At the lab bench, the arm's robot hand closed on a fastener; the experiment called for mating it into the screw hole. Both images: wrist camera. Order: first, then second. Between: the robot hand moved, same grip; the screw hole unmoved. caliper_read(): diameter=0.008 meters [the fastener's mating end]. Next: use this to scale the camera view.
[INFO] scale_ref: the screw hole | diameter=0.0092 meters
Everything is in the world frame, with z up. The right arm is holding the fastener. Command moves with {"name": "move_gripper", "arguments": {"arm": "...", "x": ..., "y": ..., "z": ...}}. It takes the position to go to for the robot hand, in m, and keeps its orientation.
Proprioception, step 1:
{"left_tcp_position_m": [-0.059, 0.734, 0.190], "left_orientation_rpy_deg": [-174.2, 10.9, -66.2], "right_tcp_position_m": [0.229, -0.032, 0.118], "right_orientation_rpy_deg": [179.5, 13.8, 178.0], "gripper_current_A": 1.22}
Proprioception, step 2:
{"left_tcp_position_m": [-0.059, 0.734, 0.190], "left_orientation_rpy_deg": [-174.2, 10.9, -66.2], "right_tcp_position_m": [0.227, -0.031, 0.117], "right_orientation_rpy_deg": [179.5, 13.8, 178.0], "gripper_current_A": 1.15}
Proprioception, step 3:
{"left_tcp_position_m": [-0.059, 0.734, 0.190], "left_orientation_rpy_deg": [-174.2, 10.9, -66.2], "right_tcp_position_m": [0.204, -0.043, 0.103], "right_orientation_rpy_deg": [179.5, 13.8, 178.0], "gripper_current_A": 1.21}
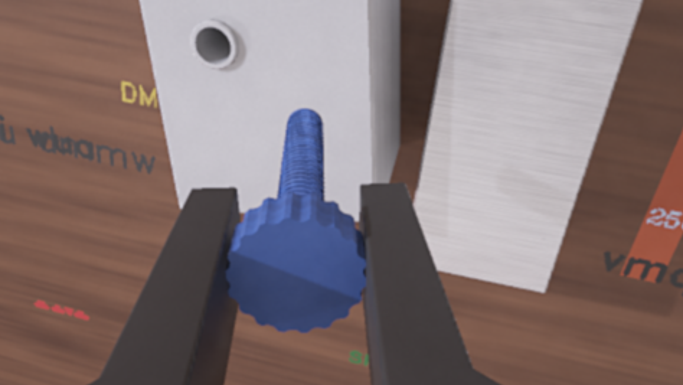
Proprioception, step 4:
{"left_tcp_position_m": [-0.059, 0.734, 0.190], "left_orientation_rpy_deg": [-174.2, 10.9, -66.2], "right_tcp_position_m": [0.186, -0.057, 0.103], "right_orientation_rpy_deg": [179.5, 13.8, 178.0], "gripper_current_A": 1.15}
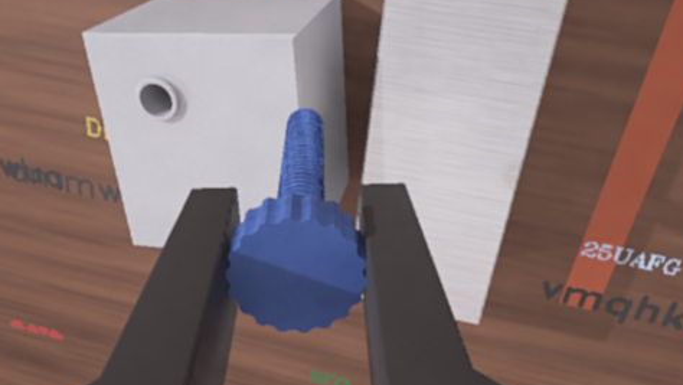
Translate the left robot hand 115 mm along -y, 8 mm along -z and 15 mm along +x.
{"name": "move_gripper", "arguments": {"arm": "left", "x": -0.044, "y": 0.619, "z": 0.182}}
